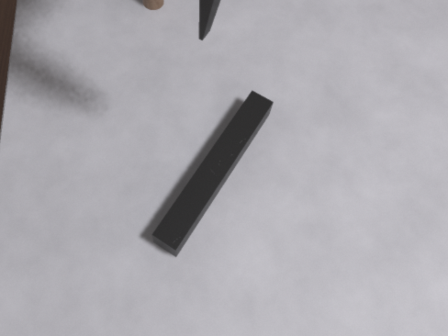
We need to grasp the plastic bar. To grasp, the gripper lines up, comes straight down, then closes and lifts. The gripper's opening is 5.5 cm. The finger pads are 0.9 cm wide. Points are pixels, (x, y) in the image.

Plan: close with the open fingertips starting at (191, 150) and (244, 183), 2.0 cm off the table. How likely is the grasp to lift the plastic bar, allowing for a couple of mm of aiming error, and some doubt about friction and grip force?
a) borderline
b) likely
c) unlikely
b
